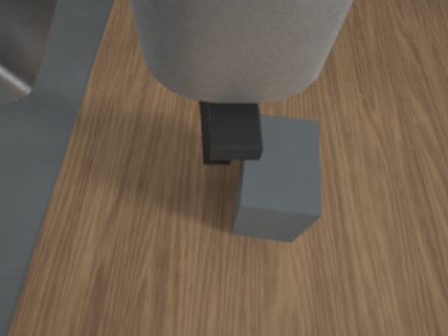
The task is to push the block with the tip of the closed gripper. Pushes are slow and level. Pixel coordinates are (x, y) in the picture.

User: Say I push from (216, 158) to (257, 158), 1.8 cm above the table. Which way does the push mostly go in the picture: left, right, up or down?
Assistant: right

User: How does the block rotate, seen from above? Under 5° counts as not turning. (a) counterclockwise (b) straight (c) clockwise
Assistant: c
